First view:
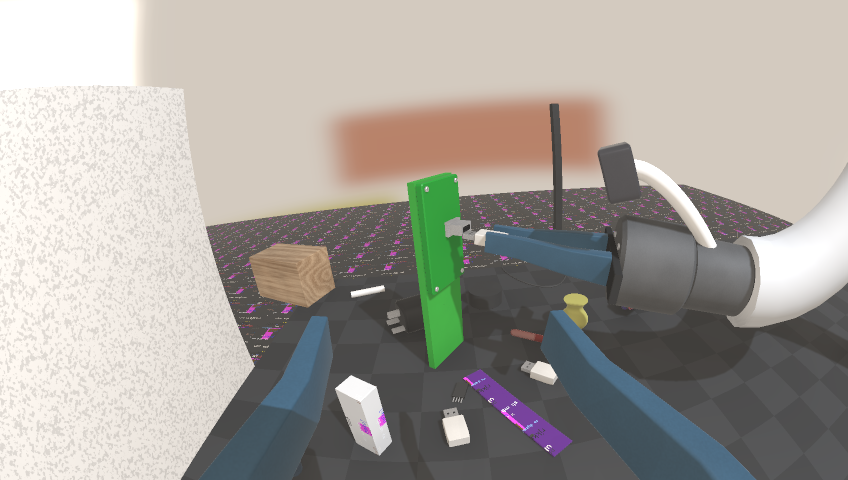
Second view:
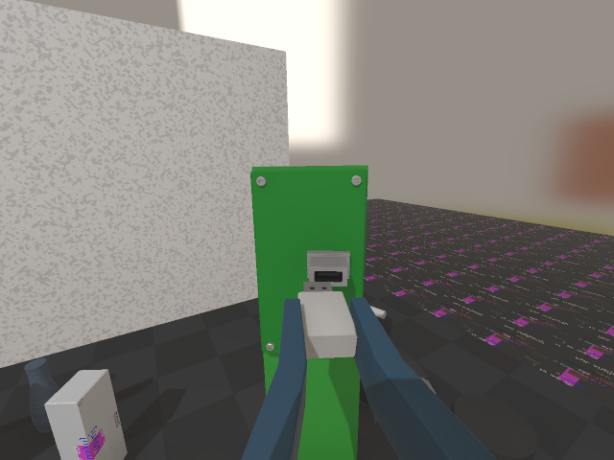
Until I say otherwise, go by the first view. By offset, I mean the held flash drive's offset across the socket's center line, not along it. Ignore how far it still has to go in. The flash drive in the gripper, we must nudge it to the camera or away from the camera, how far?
Away from the camera, 3.7 mm.
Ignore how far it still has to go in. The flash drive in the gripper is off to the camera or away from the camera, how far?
To the camera, 3.7 mm.
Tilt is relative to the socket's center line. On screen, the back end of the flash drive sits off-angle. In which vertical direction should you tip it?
Up
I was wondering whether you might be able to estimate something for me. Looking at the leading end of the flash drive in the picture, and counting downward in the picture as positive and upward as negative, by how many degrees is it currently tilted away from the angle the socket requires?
-2°
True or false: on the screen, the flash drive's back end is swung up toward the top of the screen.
False
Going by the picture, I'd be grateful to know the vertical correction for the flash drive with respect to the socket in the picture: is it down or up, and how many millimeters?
Up, 5.6 mm
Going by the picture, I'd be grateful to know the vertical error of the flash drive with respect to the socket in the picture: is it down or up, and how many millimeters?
Down, 5.6 mm
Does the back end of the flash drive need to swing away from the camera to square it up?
No
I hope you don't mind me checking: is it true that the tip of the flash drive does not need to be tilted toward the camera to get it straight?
Yes
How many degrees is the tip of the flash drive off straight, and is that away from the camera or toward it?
11°, toward the camera
